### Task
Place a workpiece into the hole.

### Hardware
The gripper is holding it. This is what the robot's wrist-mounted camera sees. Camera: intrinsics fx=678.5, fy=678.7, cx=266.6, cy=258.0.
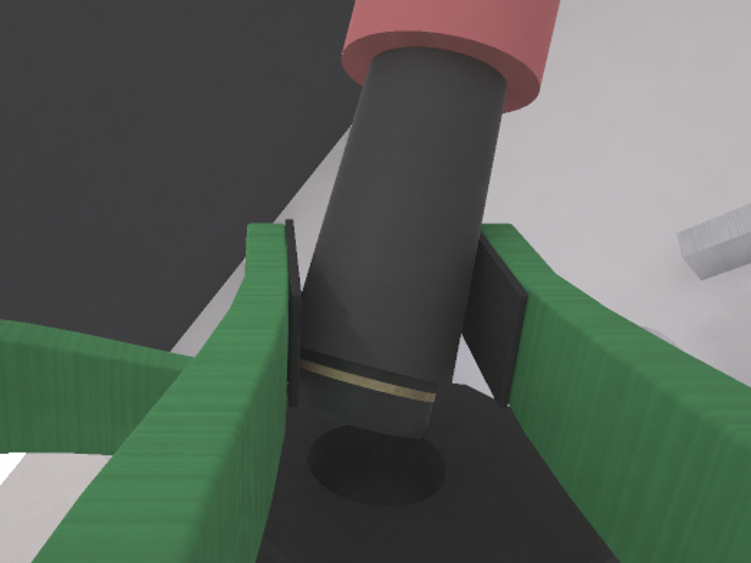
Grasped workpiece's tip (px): (354,417)
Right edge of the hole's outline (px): (447,468)
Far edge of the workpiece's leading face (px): (350,410)
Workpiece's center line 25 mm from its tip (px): (396,243)
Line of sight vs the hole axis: 56°
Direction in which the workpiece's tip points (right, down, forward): [-0.25, 0.96, -0.08]
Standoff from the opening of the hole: 8.8 mm
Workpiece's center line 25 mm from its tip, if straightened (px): (362,244)
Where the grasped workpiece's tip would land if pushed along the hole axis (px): (351,472)
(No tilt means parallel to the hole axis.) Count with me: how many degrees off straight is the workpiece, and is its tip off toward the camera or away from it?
25 degrees, toward the camera.
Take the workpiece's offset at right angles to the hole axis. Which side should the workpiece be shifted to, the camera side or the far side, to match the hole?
The far side, 3.3 mm.
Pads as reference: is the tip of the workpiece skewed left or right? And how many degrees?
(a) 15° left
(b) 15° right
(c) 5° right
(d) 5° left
a
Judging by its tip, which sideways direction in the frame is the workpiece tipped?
Left
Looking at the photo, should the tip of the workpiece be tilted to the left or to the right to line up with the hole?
To the right.
